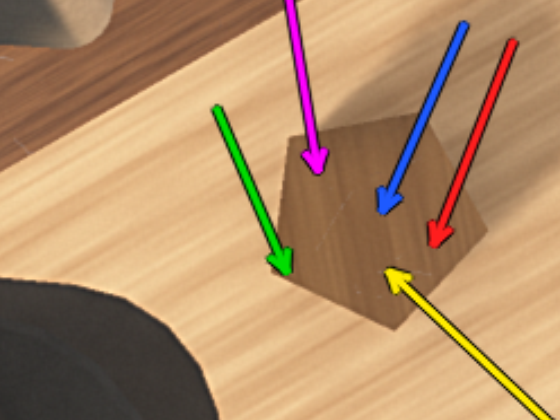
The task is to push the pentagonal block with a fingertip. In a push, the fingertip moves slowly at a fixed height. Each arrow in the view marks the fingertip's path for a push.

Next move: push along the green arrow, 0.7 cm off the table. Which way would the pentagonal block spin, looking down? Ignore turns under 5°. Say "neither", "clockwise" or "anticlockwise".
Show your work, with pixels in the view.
The push goes from (216, 109) to (286, 270).
In the view, it goes mostly down.
The center of mass is at (374, 215).
The push's line passes left of the center of mass.
Pushing down, left of the center of mass, turns it counterclockwise.
Answer: anticlockwise
